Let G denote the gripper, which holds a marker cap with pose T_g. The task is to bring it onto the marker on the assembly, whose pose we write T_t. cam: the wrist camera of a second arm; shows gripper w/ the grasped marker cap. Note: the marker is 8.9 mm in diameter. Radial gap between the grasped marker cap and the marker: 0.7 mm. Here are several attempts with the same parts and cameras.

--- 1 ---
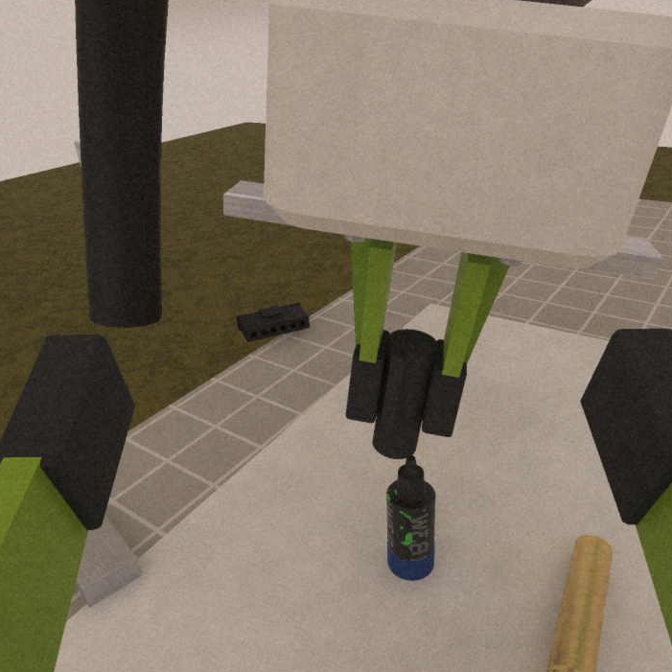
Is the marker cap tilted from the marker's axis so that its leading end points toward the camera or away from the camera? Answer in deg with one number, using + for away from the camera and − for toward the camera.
0
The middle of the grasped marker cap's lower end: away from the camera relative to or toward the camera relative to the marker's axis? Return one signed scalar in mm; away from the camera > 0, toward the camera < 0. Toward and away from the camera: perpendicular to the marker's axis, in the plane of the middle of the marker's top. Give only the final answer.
3.7
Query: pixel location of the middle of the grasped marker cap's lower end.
(394, 445)
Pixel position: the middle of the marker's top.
(410, 457)
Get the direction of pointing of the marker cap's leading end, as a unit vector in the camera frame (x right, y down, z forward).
[-0.09, 0.86, 0.51]
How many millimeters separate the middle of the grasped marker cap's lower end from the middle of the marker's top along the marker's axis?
1.9 mm

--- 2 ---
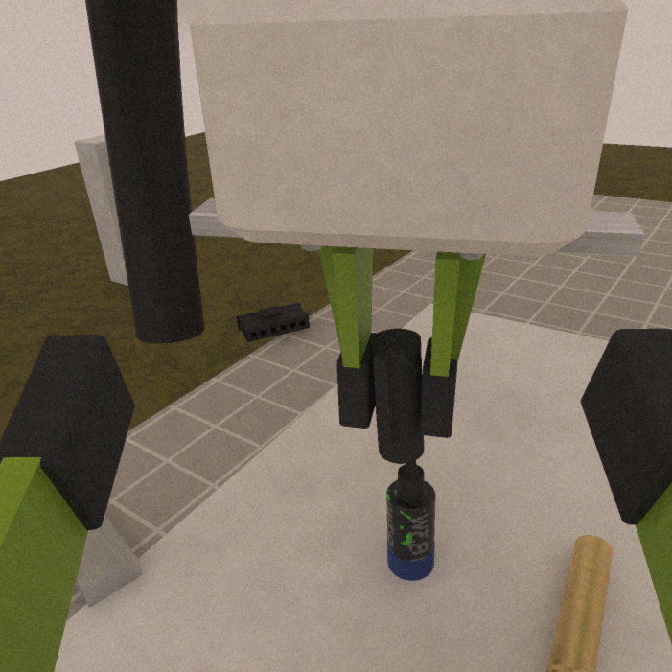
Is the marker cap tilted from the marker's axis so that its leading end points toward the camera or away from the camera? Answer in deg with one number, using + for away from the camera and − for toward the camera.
-2
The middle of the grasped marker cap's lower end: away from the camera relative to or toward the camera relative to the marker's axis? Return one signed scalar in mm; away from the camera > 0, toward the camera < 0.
-0.8
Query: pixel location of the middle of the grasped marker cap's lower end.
(401, 450)
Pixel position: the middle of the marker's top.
(410, 457)
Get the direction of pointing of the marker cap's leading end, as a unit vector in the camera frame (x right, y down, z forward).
[0.09, 0.89, 0.45]
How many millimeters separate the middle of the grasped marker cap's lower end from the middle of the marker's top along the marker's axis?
3.7 mm

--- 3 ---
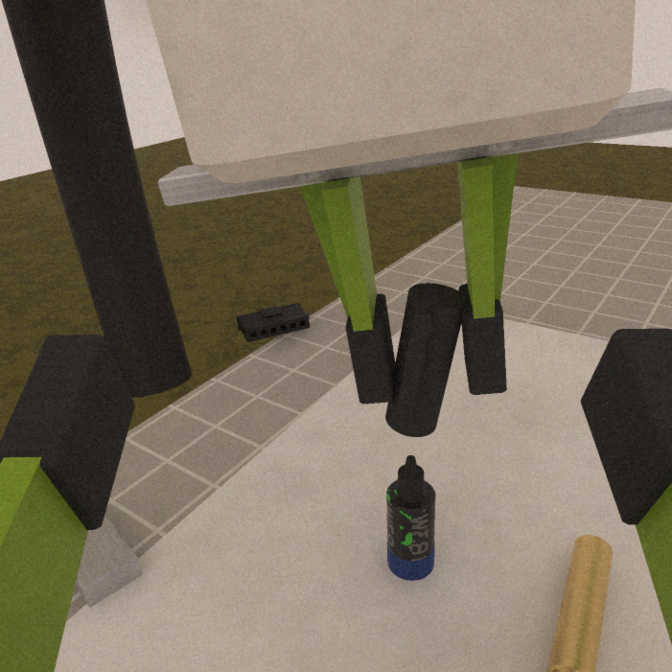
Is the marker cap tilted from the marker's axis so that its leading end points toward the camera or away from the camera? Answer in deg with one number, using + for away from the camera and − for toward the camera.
1
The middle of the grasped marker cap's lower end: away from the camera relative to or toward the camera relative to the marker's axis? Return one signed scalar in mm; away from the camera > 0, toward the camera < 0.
-13.1
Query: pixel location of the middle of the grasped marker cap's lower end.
(410, 421)
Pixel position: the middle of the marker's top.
(410, 457)
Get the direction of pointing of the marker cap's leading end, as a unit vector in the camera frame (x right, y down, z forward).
[-0.10, 0.85, 0.51]
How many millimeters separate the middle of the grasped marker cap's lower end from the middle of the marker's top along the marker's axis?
23.5 mm

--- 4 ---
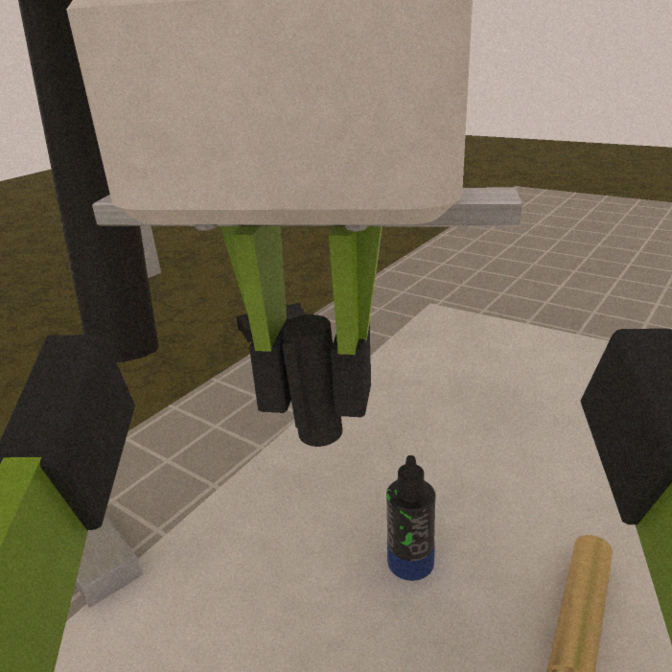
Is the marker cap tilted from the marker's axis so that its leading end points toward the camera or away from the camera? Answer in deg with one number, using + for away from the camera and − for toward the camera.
1
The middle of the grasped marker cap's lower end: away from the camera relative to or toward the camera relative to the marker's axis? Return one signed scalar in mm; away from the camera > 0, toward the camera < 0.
4.6
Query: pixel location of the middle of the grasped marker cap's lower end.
(320, 432)
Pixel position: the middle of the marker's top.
(410, 457)
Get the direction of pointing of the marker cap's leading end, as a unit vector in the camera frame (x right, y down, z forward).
[0.10, 0.86, 0.50]
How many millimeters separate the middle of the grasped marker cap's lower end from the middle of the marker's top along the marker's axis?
7.4 mm

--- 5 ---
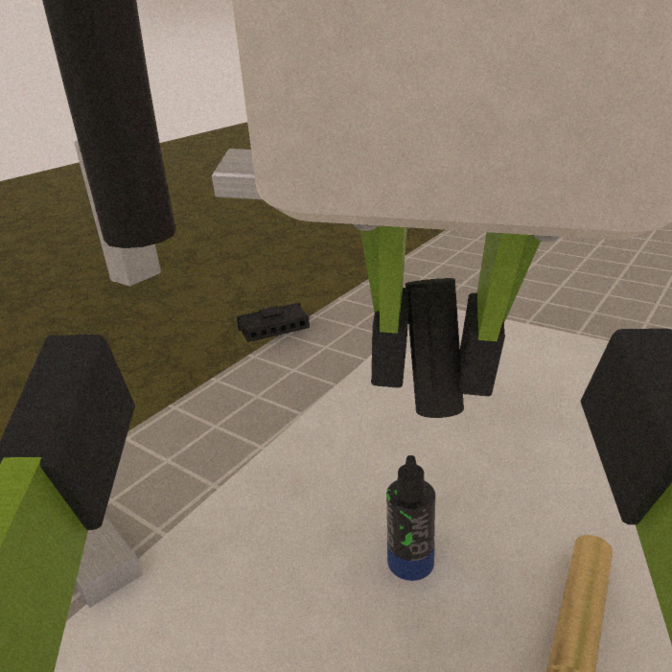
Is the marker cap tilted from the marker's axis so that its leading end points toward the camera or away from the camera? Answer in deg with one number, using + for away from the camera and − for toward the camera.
-19
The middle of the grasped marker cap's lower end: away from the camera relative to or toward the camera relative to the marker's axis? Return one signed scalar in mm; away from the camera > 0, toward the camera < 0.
-0.4
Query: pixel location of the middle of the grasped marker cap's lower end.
(439, 410)
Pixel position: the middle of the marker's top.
(410, 457)
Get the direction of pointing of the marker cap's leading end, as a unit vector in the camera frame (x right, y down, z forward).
[0.10, 0.98, 0.17]
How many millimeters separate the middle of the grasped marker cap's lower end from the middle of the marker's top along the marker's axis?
18.1 mm

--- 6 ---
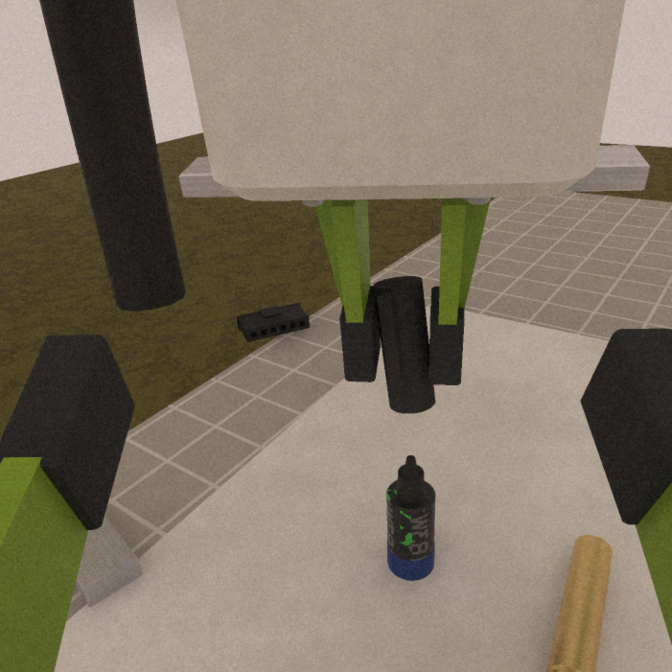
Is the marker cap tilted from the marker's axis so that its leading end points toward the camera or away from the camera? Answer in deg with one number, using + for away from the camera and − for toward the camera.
-10
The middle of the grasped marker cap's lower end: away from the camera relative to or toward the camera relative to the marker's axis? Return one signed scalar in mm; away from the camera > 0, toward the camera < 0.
4.7
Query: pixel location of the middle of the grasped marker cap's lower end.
(412, 404)
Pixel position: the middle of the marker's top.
(410, 457)
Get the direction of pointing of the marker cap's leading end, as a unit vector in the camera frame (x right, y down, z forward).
[0.15, 0.94, 0.31]
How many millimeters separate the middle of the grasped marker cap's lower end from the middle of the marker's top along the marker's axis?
16.6 mm

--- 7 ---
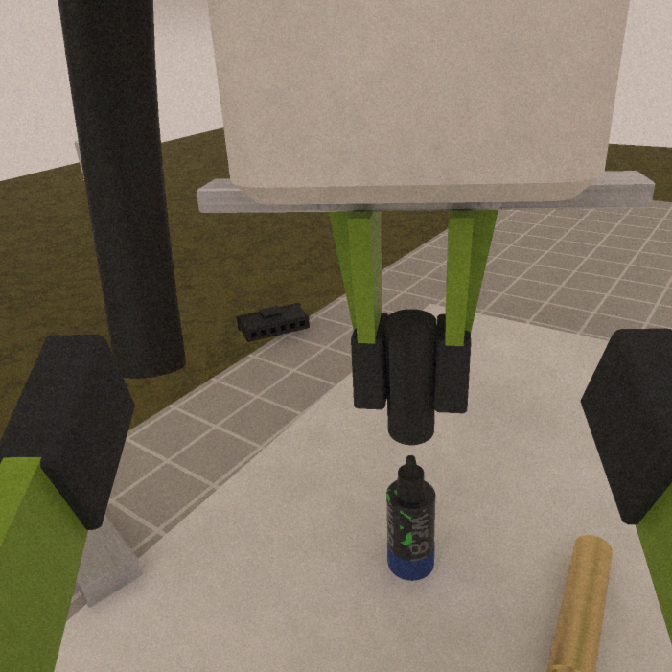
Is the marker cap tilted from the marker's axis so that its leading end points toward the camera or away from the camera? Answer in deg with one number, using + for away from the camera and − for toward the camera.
3
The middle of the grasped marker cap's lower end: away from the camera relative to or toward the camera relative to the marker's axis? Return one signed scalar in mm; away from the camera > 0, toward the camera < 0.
0.5
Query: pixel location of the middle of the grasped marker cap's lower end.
(411, 430)
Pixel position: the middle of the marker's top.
(410, 457)
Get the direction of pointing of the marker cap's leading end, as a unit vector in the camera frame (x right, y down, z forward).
[0.07, 0.84, 0.53]
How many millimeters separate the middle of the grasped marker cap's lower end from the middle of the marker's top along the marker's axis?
10.1 mm

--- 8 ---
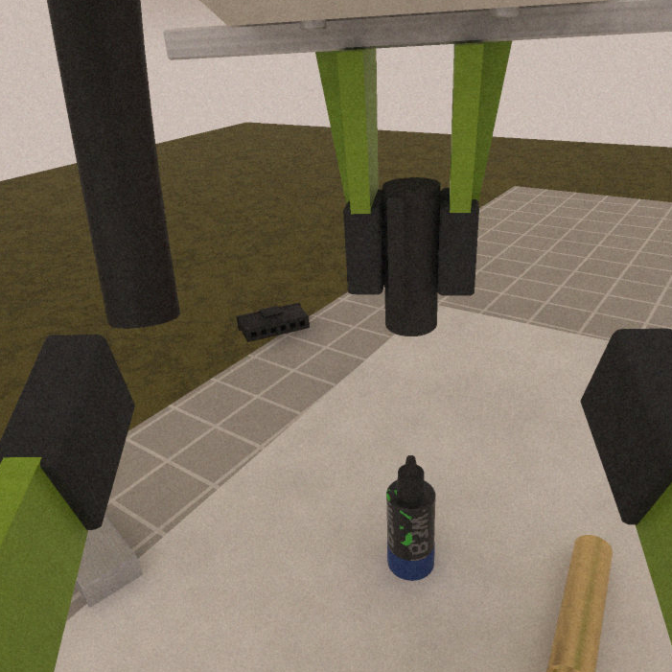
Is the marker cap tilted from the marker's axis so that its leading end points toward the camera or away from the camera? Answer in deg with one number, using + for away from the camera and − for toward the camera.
0
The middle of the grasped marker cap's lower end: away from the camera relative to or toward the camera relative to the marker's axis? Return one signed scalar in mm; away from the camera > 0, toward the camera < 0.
0.0
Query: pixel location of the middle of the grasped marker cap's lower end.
(411, 324)
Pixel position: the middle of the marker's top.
(410, 457)
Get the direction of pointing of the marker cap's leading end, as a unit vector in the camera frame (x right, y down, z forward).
[0.06, 0.87, 0.49]
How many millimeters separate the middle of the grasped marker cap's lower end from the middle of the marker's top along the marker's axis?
45.5 mm
